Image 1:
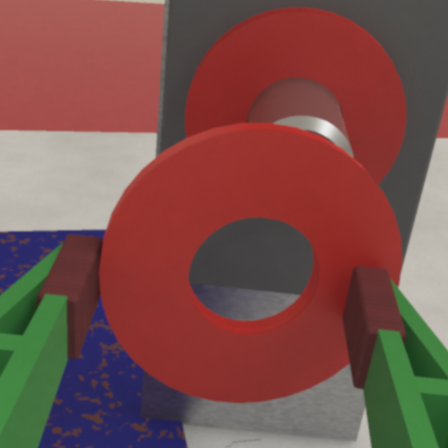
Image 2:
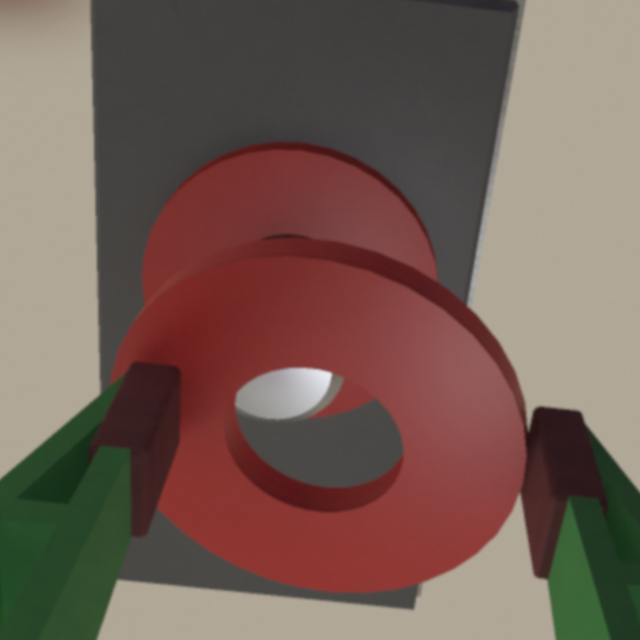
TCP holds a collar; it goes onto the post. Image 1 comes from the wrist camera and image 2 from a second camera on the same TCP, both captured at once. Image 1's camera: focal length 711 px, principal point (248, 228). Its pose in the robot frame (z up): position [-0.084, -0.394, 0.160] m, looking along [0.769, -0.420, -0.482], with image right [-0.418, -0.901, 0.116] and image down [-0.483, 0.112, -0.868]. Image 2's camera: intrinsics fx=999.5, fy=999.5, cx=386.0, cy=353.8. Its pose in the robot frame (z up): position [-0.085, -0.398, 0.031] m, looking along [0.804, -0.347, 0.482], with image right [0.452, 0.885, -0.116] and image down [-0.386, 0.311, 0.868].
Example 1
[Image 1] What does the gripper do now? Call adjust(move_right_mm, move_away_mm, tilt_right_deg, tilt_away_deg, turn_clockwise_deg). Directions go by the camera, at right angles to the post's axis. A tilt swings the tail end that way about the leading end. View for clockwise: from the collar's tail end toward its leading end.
adjust(9.5, -6.2, -9, 5, 0)
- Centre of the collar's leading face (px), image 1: (250, 265)
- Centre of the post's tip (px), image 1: (300, 171)
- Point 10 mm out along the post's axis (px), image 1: (302, 194)
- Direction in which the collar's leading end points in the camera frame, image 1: [-0.13, -0.40, 0.91]
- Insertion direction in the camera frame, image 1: [0.02, -0.48, 0.88]
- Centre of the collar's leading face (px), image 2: (321, 420)
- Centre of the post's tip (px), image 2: (272, 369)
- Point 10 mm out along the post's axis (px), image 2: (263, 405)
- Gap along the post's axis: 24 mm
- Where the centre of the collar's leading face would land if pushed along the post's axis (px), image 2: (334, 329)
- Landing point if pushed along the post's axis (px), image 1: (252, 201)
